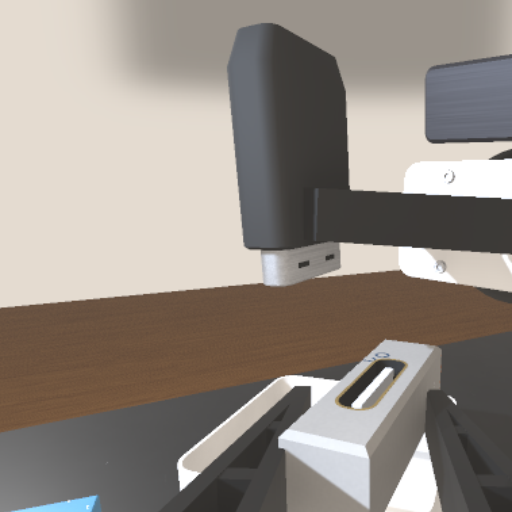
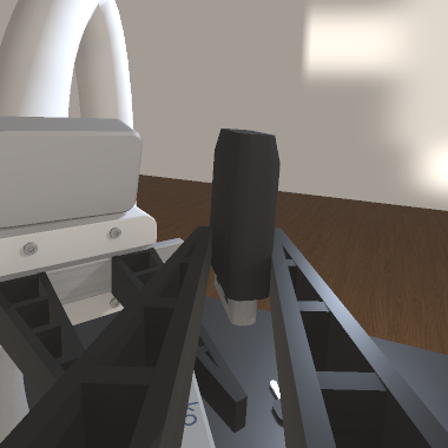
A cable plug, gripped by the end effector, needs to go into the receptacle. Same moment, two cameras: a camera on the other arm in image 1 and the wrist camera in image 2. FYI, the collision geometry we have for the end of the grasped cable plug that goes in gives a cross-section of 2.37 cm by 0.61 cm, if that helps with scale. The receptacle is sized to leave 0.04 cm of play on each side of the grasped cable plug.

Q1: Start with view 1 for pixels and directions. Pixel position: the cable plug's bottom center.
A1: (305, 275)
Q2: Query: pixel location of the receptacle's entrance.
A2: (374, 381)
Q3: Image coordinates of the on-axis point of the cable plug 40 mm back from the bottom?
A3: (292, 66)
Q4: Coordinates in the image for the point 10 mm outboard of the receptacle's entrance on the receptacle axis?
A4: (374, 333)
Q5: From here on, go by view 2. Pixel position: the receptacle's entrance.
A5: (166, 379)
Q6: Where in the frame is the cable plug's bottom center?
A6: (232, 301)
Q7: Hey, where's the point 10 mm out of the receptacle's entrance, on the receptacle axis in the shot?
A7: (166, 342)
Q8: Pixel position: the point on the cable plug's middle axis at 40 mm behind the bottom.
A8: (244, 145)
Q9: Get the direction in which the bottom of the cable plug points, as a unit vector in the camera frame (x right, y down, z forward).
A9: [-0.07, 0.99, 0.11]
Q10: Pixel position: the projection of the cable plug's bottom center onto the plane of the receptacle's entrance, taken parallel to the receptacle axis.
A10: (230, 374)
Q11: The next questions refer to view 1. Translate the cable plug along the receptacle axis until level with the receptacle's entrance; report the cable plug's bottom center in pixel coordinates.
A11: (308, 365)
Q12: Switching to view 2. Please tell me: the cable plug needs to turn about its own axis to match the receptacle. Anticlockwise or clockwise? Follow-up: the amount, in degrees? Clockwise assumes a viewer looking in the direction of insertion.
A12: anticlockwise, 3°
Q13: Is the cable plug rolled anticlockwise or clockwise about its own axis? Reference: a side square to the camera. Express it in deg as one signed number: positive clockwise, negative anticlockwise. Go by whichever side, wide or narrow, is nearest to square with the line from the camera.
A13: -15
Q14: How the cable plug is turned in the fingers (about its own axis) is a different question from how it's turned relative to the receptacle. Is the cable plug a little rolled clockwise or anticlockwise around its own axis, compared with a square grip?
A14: anticlockwise
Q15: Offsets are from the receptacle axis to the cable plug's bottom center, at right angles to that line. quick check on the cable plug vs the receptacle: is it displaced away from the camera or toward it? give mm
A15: away from the camera, 1 mm
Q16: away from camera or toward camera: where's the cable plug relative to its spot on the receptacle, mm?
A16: away from camera, 1 mm
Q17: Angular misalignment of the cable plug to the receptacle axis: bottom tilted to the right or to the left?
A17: left
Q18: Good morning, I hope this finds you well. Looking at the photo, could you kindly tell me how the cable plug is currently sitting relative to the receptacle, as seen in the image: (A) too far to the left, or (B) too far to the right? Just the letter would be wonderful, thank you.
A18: B
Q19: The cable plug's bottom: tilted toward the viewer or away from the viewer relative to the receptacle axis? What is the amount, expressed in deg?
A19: 0°
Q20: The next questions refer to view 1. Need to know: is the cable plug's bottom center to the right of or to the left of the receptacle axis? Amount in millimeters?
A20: left, 14 mm
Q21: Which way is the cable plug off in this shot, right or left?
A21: It's off to the left.
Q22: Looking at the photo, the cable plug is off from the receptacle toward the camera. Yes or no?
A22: No
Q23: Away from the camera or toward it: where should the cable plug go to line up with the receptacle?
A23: Toward it
